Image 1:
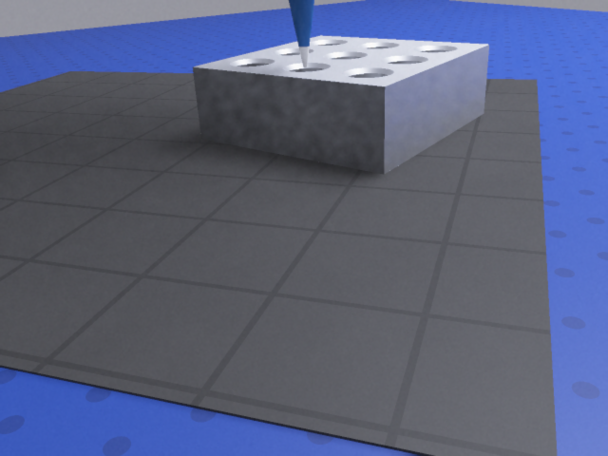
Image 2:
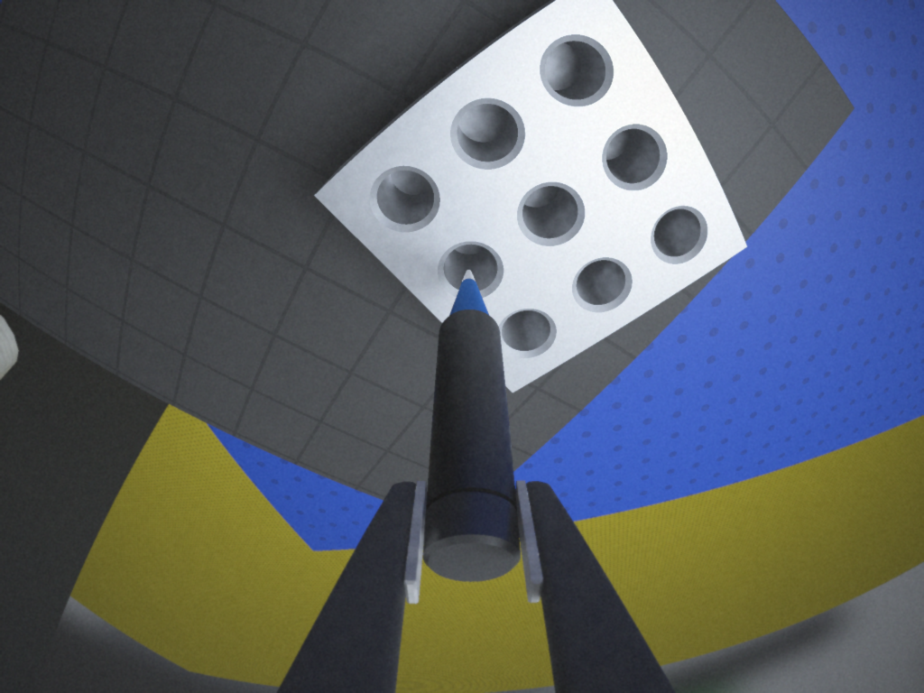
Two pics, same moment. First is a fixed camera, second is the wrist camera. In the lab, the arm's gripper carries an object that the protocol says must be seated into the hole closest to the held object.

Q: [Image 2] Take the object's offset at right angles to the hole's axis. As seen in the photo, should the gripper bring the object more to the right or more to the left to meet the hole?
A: It should bring it more to the right.
